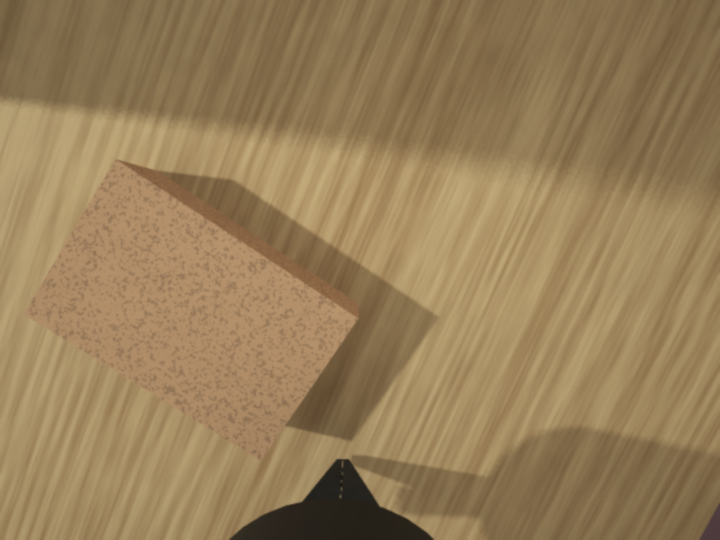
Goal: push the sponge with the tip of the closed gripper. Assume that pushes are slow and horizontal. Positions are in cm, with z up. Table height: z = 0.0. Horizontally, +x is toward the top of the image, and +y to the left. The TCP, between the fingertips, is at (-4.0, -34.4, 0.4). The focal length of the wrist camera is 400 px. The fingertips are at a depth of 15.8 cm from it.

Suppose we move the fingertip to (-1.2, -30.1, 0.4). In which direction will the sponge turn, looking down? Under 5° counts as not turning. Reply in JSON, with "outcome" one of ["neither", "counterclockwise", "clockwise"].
{"outcome": "clockwise"}
